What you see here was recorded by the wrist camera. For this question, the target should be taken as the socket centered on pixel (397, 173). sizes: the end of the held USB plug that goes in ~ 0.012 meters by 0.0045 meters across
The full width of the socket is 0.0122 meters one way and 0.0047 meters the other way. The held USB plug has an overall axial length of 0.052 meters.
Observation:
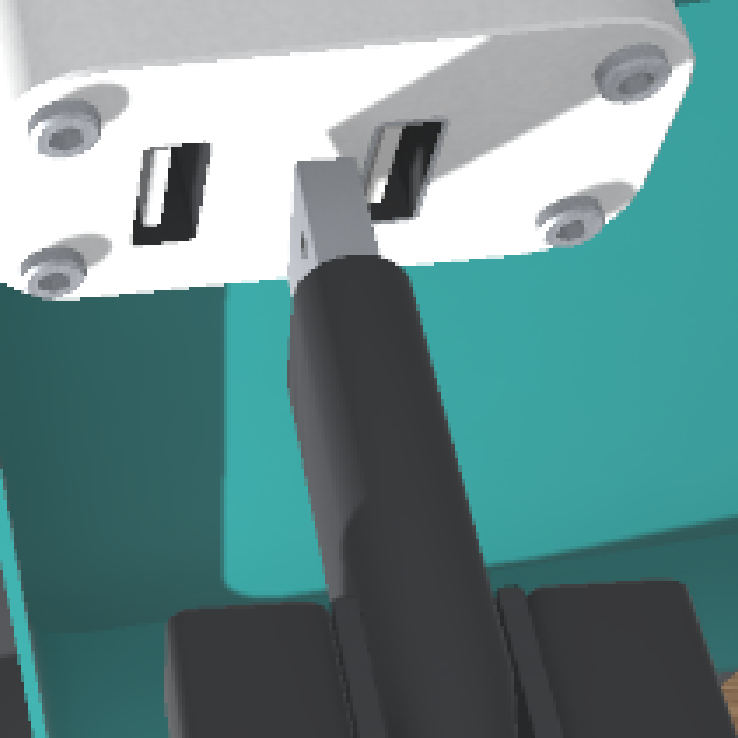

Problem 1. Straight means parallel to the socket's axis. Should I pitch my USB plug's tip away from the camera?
No.

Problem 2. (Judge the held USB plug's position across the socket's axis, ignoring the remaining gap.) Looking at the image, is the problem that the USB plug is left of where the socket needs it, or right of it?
It's left of it.

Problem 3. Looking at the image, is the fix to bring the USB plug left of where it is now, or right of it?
The fix is to bring it right.

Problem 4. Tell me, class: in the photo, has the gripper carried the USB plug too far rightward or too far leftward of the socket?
It has carried it too far leftward.
